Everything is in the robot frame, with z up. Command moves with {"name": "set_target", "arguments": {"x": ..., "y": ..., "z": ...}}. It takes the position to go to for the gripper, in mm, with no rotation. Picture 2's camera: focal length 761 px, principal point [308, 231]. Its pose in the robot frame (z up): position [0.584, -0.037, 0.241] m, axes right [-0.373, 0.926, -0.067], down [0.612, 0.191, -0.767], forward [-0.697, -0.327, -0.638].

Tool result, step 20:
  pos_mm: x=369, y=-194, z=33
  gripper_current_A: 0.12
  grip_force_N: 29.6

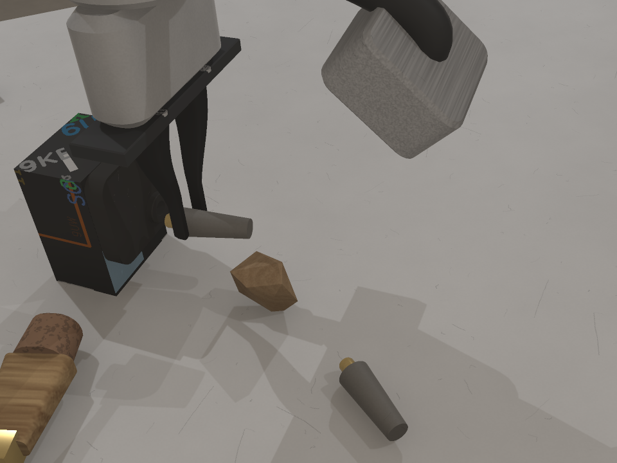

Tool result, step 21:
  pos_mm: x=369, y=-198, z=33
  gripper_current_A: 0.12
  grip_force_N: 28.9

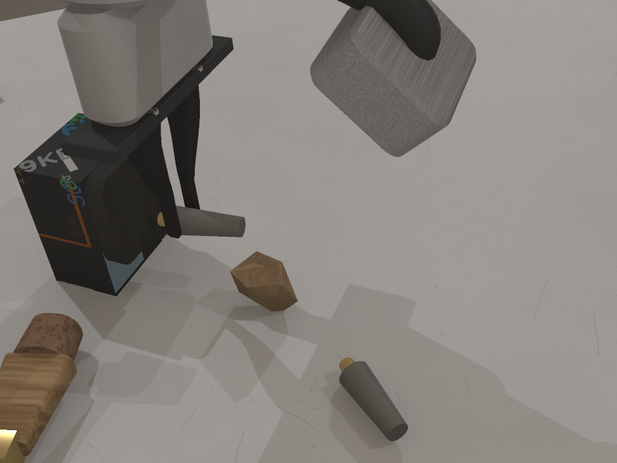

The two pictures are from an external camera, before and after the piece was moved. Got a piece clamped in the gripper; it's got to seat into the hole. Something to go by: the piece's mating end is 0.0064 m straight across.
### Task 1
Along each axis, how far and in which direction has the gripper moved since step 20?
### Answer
x=0, y=-4, z=0
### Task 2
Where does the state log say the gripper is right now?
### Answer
x=369, y=-198, z=33
